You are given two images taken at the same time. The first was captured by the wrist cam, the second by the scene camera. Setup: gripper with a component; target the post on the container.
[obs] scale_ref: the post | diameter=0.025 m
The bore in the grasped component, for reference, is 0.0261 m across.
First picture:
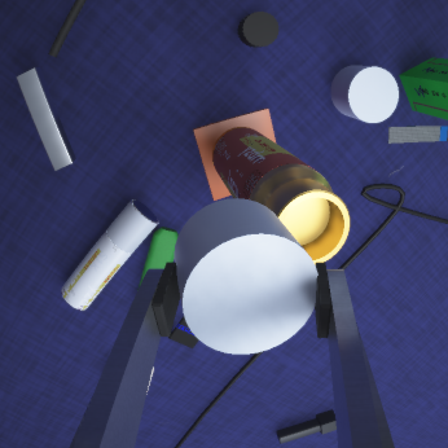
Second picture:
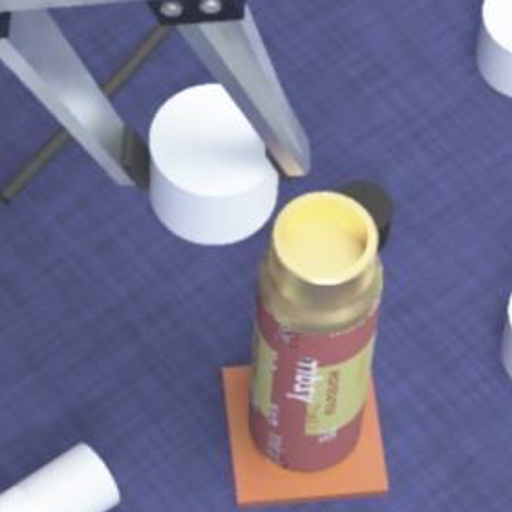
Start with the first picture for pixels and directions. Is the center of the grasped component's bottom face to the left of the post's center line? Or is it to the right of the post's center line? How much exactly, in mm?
26.8 mm left
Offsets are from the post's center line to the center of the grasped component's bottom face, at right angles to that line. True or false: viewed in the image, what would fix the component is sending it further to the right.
True
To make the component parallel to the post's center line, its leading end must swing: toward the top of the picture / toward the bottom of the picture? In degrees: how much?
0°
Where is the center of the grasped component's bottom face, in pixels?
(232,253)
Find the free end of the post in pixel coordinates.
(313,230)
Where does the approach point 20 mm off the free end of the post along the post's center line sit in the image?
(341,260)
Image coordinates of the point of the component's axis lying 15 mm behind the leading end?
(245,282)
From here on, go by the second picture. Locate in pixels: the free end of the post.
(324,236)
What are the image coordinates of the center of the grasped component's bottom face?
(213,190)
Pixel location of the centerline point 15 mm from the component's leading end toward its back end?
(214,156)
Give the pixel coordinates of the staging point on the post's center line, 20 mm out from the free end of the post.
(329,192)
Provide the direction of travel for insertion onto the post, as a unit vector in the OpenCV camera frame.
[-0.02, 0.53, 0.85]
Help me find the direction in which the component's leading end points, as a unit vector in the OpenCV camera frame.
[-0.02, 0.53, 0.85]
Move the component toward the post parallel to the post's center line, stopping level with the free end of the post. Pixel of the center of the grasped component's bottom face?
(212,216)
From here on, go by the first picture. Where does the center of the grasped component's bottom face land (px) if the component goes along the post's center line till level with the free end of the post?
(223,234)
